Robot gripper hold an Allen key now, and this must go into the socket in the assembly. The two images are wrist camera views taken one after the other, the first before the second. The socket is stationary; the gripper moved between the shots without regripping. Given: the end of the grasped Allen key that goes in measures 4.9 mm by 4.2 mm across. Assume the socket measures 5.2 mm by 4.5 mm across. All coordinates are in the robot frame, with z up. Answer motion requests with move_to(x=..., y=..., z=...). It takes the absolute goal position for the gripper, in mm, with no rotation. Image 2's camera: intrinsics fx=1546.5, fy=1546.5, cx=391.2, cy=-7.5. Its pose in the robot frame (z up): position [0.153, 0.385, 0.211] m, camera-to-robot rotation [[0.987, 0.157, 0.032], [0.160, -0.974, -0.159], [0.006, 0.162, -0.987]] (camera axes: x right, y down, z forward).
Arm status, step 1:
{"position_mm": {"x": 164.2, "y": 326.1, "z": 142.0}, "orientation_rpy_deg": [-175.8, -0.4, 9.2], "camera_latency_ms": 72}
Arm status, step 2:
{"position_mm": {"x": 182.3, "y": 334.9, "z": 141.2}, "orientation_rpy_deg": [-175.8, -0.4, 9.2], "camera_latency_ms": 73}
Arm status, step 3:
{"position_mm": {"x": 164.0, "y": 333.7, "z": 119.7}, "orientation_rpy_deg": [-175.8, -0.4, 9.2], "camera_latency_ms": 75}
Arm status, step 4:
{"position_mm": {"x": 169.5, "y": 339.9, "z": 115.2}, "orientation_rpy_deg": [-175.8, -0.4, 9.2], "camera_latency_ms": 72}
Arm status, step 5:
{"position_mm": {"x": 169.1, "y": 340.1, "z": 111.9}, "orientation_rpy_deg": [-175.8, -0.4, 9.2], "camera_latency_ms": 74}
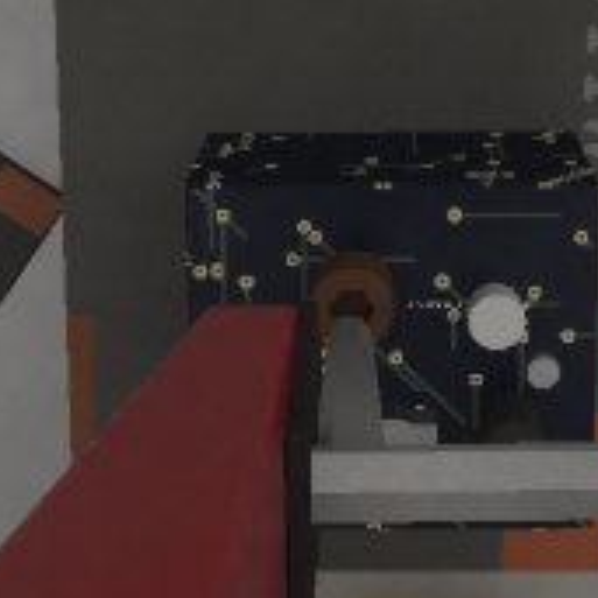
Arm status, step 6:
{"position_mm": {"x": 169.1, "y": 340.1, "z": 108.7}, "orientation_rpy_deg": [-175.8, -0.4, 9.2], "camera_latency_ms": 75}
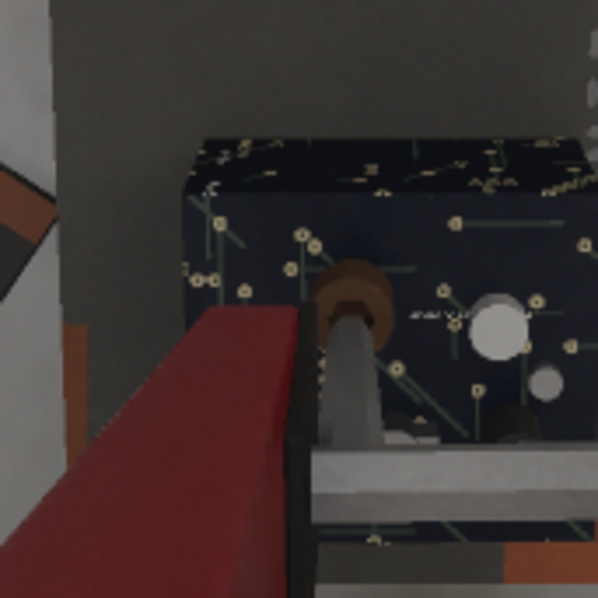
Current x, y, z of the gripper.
{"x": 169.1, "y": 340.1, "z": 108.7}
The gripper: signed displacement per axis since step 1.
{"x": 4.9, "y": 14.0, "z": -33.3}
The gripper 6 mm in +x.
move_to(x=175.1, y=340.1, z=108.7)
